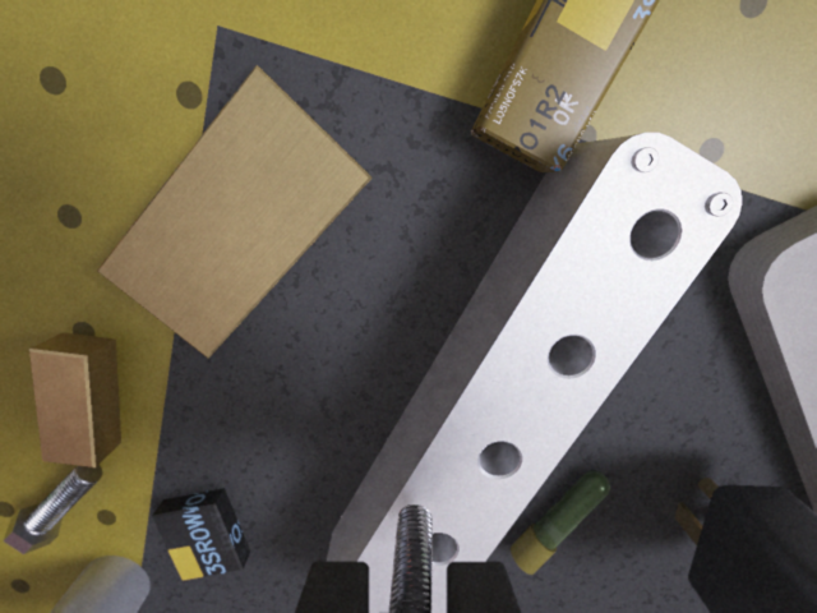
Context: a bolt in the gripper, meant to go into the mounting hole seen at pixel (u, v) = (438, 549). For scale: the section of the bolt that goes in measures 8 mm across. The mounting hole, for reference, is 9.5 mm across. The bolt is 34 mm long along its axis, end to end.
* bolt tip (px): (414, 517)
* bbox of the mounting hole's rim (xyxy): [419, 534, 457, 564]
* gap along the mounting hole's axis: 5.4 mm
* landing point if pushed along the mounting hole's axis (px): (414, 499)
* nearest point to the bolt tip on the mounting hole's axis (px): (439, 568)
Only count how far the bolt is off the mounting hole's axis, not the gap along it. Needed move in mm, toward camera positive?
-15.3 mm
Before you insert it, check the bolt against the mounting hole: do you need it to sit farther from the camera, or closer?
Farther
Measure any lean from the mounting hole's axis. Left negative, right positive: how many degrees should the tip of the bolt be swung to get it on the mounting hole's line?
-3.0°
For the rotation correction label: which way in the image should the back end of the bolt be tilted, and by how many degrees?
Right, 3.0°
